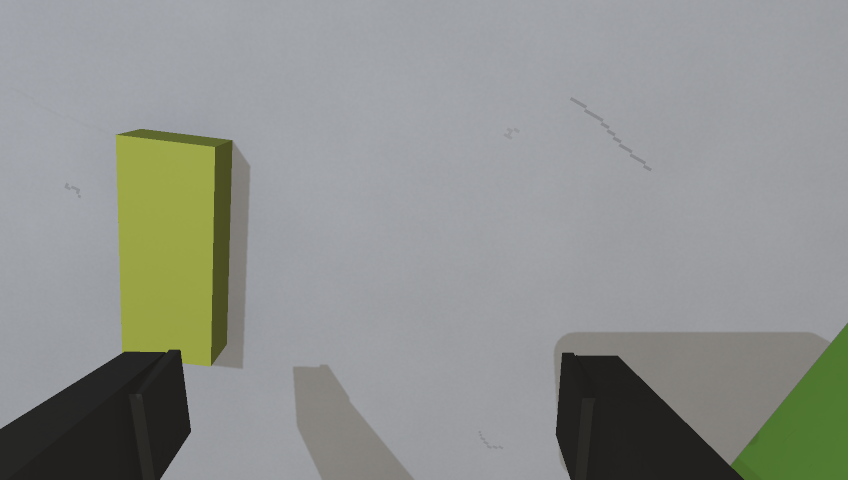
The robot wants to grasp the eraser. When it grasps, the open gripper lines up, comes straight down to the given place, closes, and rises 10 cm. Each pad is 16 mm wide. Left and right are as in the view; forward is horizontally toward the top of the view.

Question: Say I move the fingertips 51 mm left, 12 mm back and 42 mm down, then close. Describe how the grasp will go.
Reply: It's held firmly, and lifts cleanly.
